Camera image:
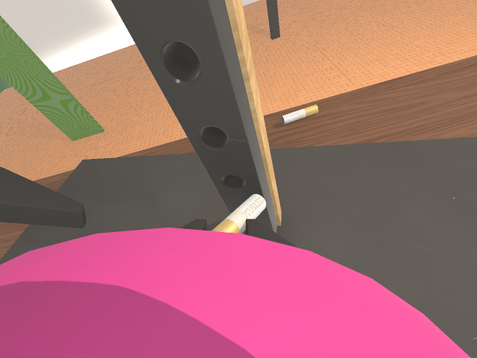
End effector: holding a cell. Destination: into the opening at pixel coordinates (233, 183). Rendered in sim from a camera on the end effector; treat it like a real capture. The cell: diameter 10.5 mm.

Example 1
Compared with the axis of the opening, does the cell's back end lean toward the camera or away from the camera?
Toward
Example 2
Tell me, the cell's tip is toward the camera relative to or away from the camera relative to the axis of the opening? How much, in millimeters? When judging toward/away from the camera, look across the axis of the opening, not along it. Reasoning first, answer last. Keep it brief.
Leading end at [258, 202], opening at [233, 183]
Gap along the axis ≈ 4.2 mm
Pushed straight in, it lands at [258, 195]
Its miss has a component of 8.1 px away from the camera
Scale that way ≈ 0.99 px/mm
Offset = 8.1 / 0.99 = 8.2 mm
Answer: Away, 8.2 mm
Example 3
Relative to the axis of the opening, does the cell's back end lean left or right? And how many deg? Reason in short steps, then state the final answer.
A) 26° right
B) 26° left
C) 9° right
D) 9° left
Leading end at [258, 202]
30 mm back along its center line: [227, 231]
If it were straight, that would be at [251, 254]
The difference has a component of 27.4 px left
At about 2.11 px/mm, that's 27.4 / 2.11 = 13.0 mm
Its back end leans asin(13.0 / 30) = 26° that way, so its leading end points right
Answer: B
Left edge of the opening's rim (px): [222, 181]
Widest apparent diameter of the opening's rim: 23 px
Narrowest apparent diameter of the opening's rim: 13 px
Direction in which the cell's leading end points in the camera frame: [0.54, -0.37, 0.76]
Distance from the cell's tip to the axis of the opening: 17.6 mm
